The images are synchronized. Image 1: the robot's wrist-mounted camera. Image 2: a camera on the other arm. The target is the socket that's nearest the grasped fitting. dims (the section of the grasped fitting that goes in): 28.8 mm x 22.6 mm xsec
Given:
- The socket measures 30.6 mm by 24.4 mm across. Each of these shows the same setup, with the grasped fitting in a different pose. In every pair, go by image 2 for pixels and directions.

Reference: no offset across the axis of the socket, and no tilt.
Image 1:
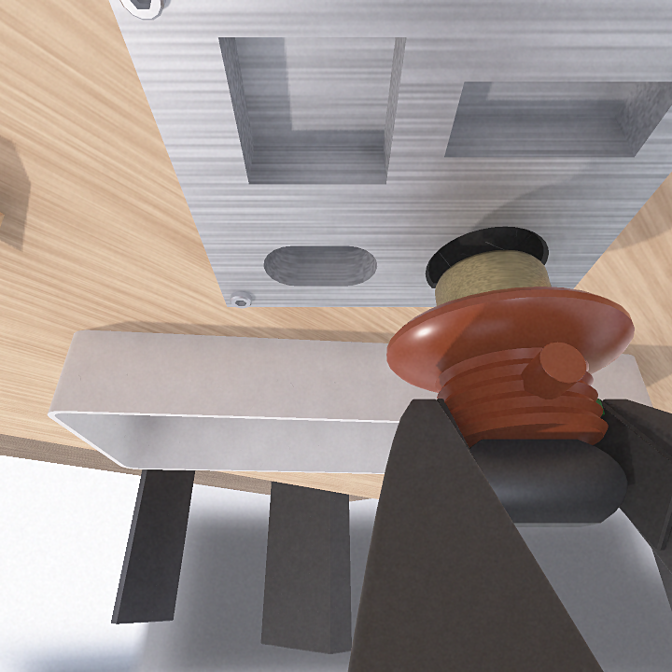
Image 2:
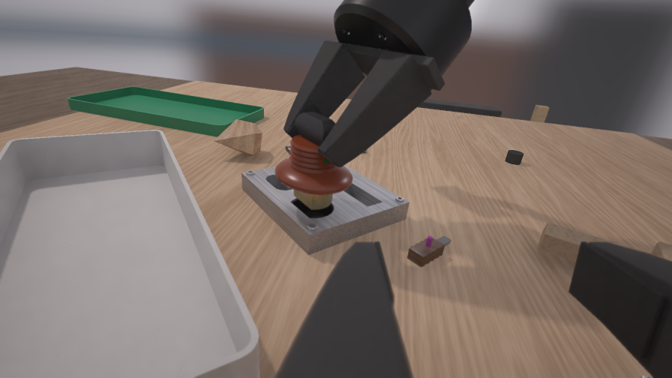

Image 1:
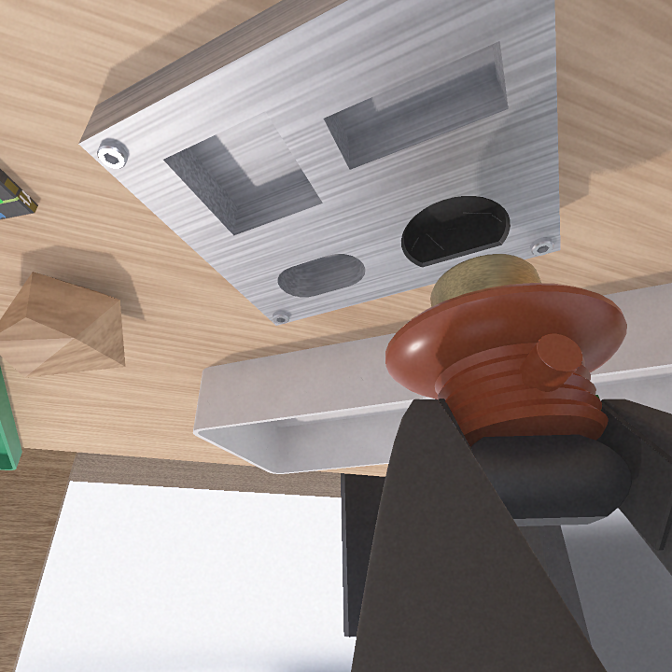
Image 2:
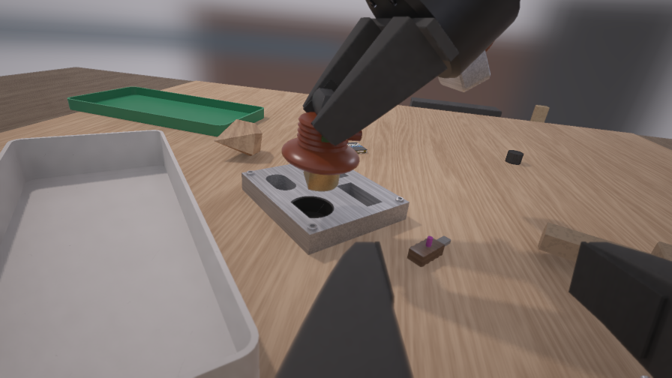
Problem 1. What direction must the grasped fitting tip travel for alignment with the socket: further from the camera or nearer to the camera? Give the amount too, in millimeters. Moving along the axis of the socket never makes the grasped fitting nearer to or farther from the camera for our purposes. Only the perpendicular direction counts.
further, 3 mm

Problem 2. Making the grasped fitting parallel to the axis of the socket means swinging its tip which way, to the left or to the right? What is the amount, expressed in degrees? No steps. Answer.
right, 2.6 deg

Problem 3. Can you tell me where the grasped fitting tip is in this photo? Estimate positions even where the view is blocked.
(317, 182)
